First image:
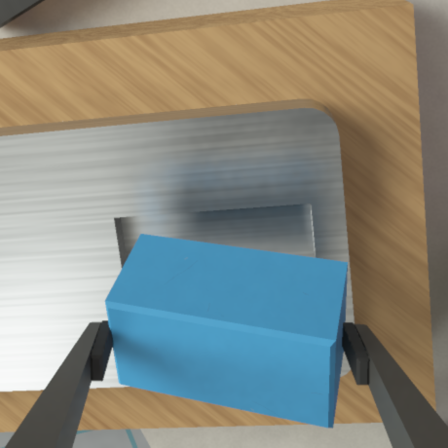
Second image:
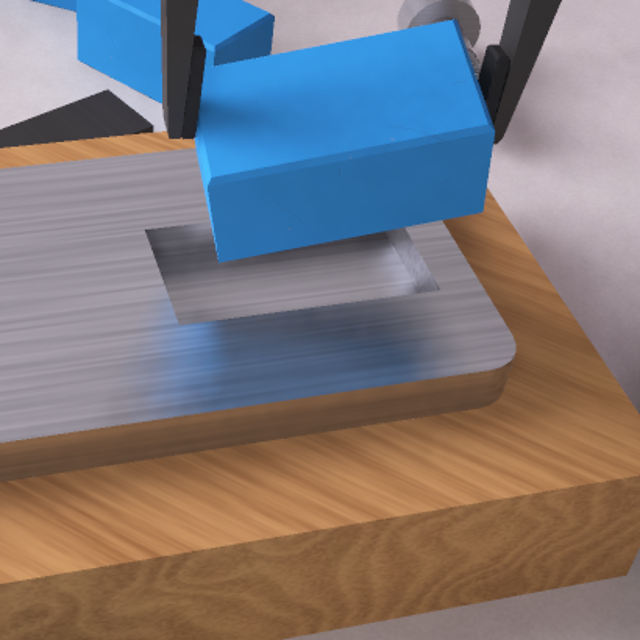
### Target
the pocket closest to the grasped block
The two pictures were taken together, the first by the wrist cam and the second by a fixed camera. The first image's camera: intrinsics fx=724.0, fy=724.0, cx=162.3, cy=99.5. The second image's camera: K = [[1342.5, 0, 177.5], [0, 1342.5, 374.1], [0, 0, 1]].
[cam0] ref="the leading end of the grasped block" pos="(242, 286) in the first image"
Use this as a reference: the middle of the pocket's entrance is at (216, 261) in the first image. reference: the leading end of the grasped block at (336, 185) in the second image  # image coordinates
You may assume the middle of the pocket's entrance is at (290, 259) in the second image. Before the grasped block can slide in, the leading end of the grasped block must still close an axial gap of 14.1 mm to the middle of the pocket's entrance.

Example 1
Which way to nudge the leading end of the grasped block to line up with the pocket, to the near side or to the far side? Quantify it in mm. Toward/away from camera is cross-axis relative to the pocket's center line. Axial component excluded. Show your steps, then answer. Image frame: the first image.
The first image: leading end at (242, 286), pocket at (216, 261)
The second image: leading end at (336, 185), pocket at (290, 259)
Let g be the gap along the axis, d the offset away from the first image's camera, and s the offset to the right in the first image
s ≈ 6.2 mm
In the first image it looks 4.2 mm out along the axis: 0.44 g + 0.9 d - 0.04 s = 4.2
In the second image it looks 12.9 mm out along the axis: 0.77 g - 0.62 d + 0.12 s = 12.9
Solving: g = 14.2 mm, d = -2.0 mm
Answer: Far side, 2.0 mm
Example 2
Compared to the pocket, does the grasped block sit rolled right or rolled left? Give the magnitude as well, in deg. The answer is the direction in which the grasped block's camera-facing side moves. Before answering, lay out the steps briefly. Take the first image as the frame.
Across its leading end, its midline runs from (151, 272) to (342, 301)
Matched to the pocket, that would run from (152, 279) to (341, 293)
So it's rolled about 6° right
Answer: Right, 6°
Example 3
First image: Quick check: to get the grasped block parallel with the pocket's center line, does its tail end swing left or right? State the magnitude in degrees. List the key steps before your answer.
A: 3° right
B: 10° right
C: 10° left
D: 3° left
Leading end at (242, 286)
20 mm back along its center line: (219, 359)
If it were straight, that would be at (239, 338)
The difference has a component of 18.4 px left
At about 5.47 px/mm, that's 18.4 / 5.47 = 3.4 mm
Its tail end leans asin(3.4 / 20) = 10° that way, so its leading end points right
Answer: B
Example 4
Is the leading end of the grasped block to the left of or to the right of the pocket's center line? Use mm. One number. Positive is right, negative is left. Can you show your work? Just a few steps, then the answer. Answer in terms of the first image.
Leading end at (242, 286), pocket at (216, 261)
Gap along the axis ≈ 14.1 mm
Pushed straight in, it lands at (244, 256)
Its miss has a component of 27.3 px right
Scale that way ≈ 4.41 px/mm
Offset = 27.3 / 4.41 = 6.2 mm
Answer: +6.2
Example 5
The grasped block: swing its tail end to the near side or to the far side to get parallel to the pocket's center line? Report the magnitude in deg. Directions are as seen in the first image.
Near side, 16°
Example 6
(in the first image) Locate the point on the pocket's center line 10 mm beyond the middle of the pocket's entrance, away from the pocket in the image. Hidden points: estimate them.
(213, 281)
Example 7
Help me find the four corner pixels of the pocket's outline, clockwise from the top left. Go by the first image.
(113, 217), (310, 203), (320, 304), (128, 314)
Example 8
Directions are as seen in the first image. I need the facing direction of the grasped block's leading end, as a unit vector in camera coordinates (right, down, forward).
[0.31, -0.47, 0.83]
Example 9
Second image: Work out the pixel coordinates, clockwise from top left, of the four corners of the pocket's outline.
(144, 229), (389, 200), (441, 290), (179, 325)
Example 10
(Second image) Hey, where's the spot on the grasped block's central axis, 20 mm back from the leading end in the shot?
(334, 105)
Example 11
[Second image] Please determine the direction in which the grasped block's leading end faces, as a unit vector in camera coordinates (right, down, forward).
[0.11, 0.48, 0.87]
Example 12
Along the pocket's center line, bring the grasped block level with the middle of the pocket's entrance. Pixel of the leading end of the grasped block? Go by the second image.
(325, 252)
